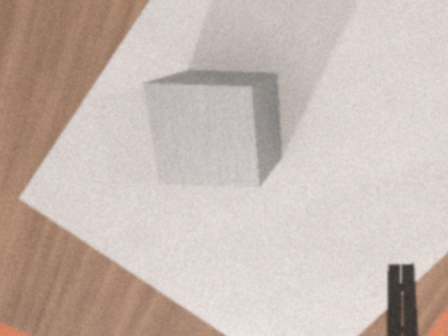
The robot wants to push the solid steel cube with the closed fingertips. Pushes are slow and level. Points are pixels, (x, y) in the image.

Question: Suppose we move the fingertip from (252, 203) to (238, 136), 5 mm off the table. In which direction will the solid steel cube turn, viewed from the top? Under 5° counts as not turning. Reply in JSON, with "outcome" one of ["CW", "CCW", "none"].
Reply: {"outcome": "none"}
